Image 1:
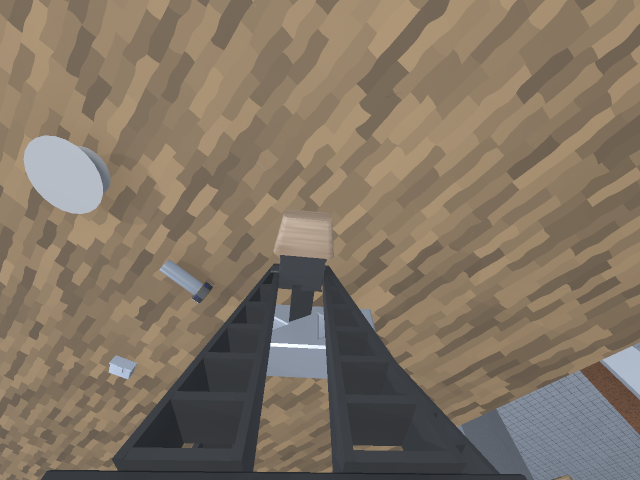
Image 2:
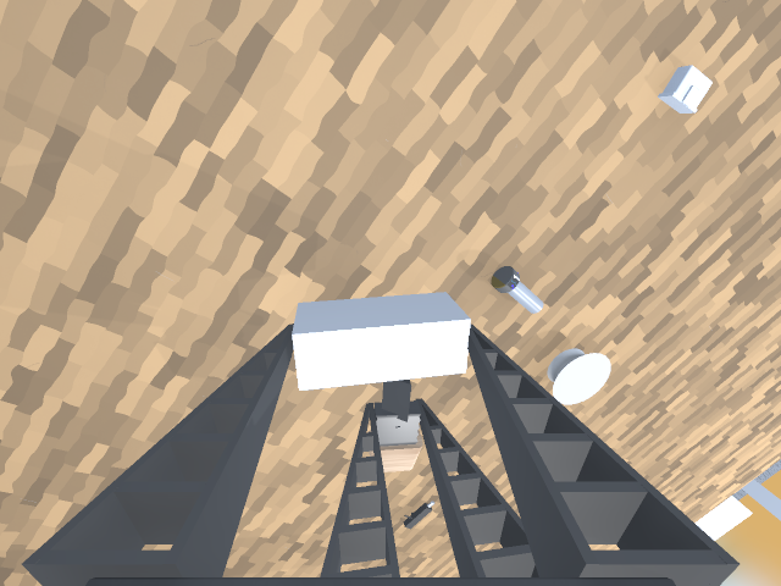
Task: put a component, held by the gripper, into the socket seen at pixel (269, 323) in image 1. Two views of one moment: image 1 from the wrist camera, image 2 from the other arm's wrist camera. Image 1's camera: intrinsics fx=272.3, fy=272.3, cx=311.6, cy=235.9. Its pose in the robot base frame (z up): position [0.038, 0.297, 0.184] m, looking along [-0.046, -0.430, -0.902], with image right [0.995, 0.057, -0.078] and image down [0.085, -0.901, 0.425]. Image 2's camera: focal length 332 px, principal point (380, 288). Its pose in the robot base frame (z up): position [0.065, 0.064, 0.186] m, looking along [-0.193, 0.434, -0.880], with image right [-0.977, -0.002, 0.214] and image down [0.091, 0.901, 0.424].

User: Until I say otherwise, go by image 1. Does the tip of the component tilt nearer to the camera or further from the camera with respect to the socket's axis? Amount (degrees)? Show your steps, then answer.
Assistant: If it were straight, the component would be seen about 44° from end-on
It's seen about 47° from end-on
Its tail end leans 47 - 44 = 3° further from the camera, so its tip points nearer to the camera
=> nearer, 3°
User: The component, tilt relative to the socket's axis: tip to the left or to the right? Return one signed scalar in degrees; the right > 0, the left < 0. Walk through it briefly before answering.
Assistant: Tip at (296, 313)
50 mm back along its center line: (304, 242)
If it were straight, that would be at (298, 245)
The difference has a component of 6.3 px to the right
At about 1.89 px/mm, that's 6.3 / 1.89 = 3.3 mm
Its tail end leans asin(3.3 / 50) = 4° that way, so its tip points to the left
=> -4
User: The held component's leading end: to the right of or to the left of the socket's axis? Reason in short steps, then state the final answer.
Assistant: Tip at (296, 313), socket at (269, 323)
Gap along the axis ≈ 8.6 mm
Pushed straight in, it lands at (296, 323)
Its miss has a component of 27.4 px to the right
Scale that way ≈ 1.6 px/mm
Offset = 27.4 / 1.6 = 17.1 mm
=> right
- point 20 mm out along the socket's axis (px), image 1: (268, 299)
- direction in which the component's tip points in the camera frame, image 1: [-0.11, 0.89, 0.45]
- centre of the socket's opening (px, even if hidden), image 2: (433, 359)
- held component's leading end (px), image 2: (400, 375)
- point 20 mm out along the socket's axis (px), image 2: (431, 390)
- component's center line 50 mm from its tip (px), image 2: (394, 444)
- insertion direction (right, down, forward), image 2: [-0.02, -0.93, -0.36]
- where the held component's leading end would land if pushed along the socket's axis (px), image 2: (400, 361)
